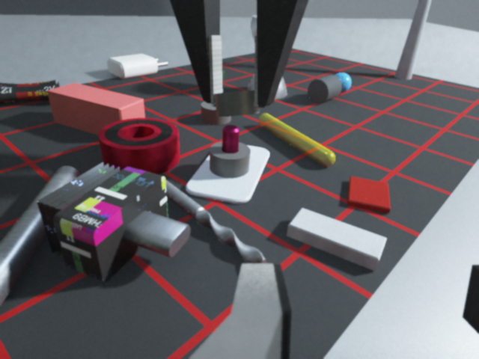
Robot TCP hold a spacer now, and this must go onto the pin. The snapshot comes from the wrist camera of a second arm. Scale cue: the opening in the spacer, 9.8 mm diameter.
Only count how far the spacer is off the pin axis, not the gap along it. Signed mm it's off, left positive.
-3.4 mm
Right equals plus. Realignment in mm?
-3.4 mm
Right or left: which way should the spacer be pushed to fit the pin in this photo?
It should be pushed to the left.
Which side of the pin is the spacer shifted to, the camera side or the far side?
The far side, 2.3 mm.
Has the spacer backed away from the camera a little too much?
Yes
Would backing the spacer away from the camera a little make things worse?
Yes
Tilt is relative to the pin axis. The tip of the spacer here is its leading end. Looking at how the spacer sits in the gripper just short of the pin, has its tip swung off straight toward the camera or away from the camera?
Its tip has swung 18° toward the camera.
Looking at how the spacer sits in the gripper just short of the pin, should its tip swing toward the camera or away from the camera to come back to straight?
Its tip should swing 18° away from the camera.
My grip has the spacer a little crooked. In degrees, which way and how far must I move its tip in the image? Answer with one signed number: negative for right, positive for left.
7°
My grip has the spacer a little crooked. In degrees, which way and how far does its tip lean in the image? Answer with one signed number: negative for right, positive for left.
-7°
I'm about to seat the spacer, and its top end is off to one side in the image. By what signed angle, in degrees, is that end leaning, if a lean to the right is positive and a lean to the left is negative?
-7°
